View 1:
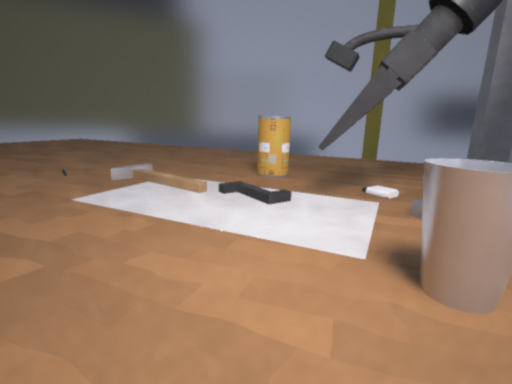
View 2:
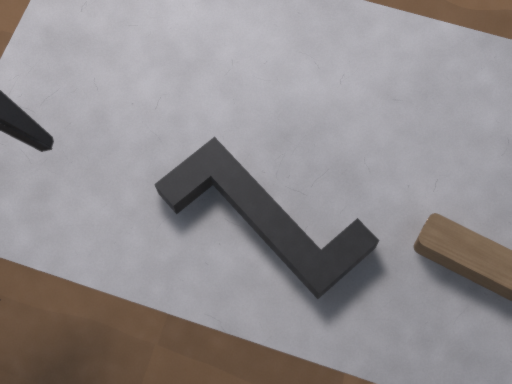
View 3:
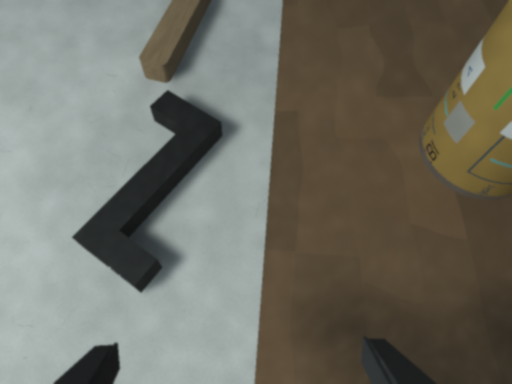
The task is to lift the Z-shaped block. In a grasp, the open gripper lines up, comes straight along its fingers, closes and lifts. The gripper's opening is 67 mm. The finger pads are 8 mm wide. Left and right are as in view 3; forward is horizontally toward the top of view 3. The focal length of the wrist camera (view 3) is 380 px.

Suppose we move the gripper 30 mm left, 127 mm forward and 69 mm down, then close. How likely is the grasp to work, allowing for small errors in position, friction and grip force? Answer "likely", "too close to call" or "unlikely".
likely
